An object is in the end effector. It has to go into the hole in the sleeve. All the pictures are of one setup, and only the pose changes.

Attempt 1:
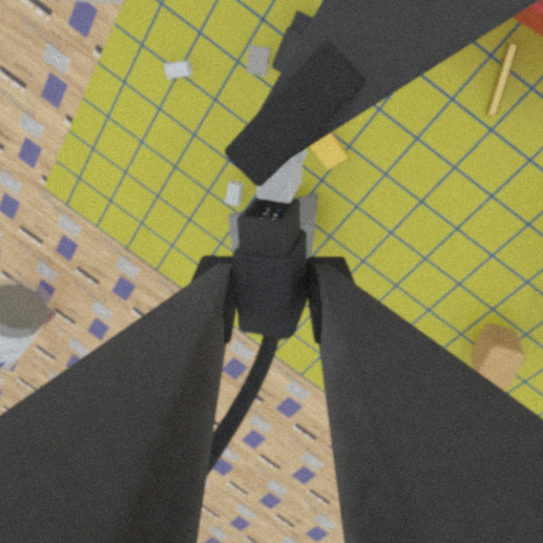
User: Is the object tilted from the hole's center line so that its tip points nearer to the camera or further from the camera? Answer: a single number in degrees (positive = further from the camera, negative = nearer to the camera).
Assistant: 9

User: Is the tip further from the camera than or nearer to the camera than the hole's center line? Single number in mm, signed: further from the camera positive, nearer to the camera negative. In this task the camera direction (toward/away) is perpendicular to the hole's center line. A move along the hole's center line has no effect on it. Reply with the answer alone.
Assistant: 1

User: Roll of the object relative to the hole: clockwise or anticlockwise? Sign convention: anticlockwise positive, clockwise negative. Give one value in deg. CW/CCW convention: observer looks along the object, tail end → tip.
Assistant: 0
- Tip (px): (279, 190)
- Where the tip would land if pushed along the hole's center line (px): (280, 205)

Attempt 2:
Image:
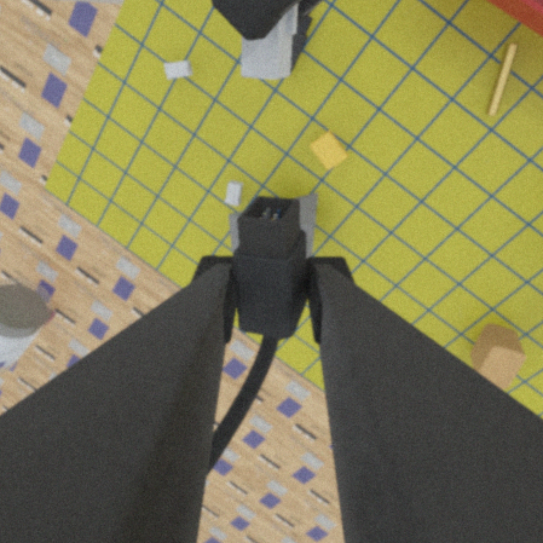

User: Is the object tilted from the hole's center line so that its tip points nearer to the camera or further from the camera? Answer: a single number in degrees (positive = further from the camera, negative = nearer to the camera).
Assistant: -2

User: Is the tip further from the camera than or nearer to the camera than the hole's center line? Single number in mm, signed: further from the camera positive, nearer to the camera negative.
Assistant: 3

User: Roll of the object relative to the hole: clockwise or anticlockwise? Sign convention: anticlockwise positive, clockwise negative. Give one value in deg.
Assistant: 2
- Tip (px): (266, 76)
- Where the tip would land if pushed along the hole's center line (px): (271, 203)

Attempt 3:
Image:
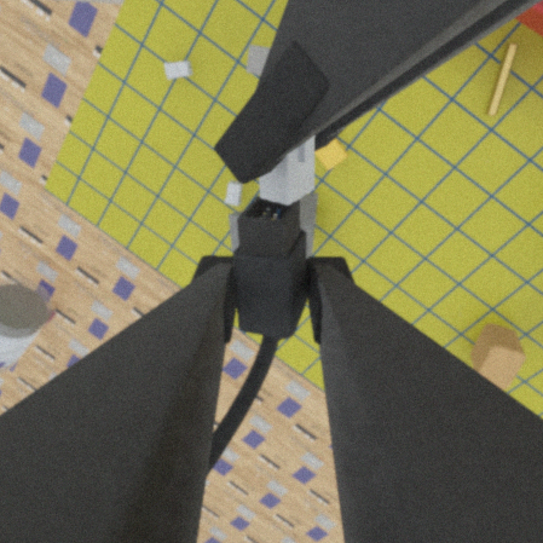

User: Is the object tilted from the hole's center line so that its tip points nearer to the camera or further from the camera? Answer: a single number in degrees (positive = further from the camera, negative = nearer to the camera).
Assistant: 0

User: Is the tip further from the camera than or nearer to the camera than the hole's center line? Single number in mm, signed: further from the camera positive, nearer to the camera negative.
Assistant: -2

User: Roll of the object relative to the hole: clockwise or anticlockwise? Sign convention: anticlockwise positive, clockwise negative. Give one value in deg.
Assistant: -18
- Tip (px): (287, 194)
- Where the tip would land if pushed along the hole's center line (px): (288, 210)

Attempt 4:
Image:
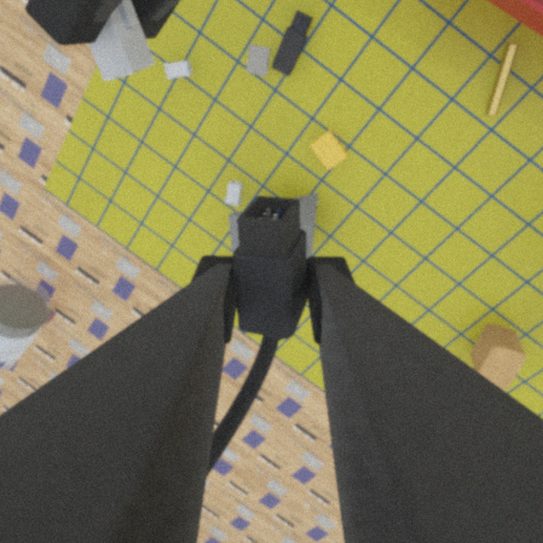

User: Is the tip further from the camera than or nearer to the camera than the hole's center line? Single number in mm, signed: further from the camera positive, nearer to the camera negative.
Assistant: 16

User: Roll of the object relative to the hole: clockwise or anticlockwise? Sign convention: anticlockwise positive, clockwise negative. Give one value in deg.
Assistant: 4
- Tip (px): (130, 72)
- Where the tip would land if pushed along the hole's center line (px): (149, 193)

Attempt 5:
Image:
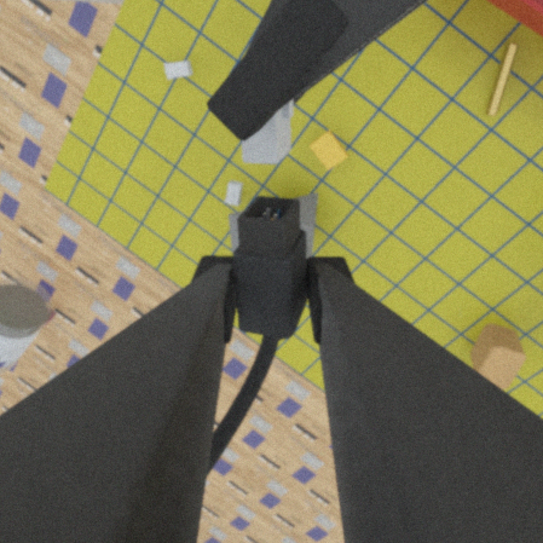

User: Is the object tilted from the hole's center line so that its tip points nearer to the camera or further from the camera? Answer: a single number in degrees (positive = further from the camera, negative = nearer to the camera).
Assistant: 0

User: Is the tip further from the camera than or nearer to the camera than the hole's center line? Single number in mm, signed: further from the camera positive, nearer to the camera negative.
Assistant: 0

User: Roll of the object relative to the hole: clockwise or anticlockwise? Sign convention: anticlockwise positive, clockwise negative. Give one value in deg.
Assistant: 0
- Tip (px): (267, 156)
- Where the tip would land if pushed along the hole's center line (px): (269, 207)

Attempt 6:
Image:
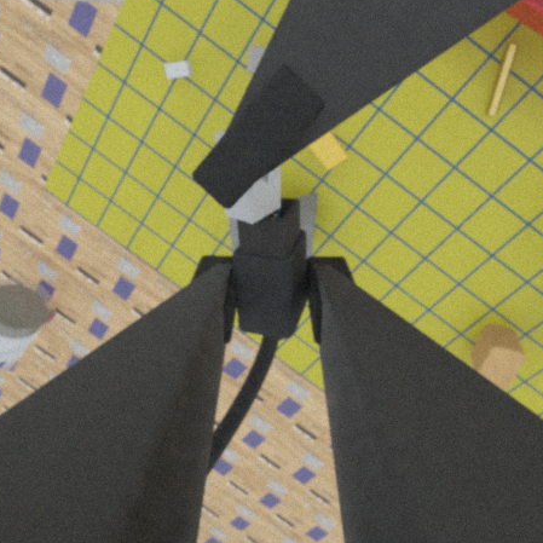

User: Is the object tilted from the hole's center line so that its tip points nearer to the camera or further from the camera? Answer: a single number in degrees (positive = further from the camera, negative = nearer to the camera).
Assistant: 0

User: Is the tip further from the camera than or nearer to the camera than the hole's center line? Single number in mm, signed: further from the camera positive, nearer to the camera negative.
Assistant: -2

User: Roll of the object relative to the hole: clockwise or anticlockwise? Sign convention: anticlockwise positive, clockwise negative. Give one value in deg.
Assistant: -18
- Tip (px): (253, 211)
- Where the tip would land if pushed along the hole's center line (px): (253, 212)

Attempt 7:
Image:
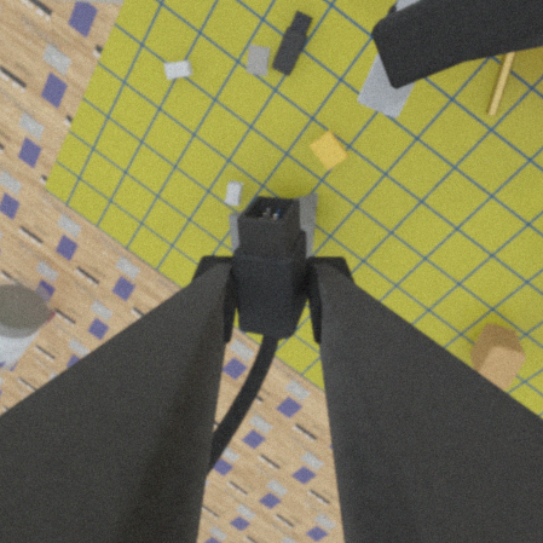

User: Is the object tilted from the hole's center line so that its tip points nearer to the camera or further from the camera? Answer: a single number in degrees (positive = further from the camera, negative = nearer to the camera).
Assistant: 11

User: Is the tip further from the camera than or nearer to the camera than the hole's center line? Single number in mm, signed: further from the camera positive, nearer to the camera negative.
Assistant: -6

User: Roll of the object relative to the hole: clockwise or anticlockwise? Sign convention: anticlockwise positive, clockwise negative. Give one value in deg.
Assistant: 0
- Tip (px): (379, 102)
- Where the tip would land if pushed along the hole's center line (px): (372, 221)
